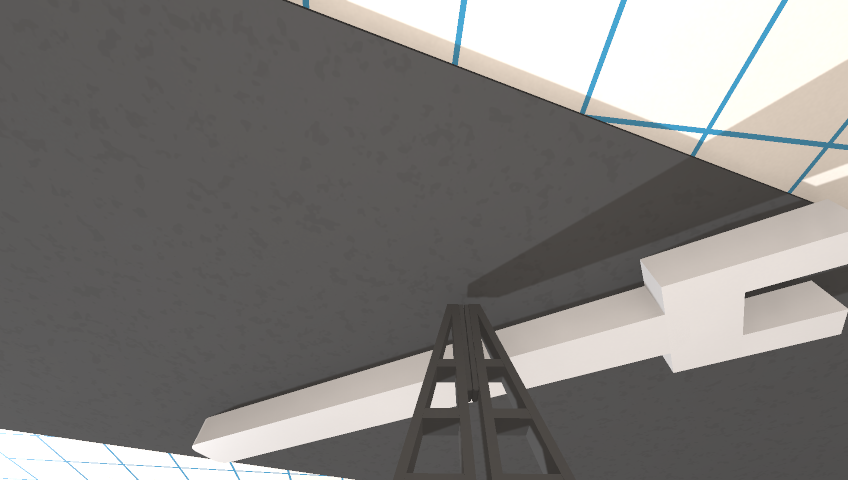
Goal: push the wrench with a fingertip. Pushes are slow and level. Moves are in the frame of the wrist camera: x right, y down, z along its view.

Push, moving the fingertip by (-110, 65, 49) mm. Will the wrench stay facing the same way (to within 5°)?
Yes.
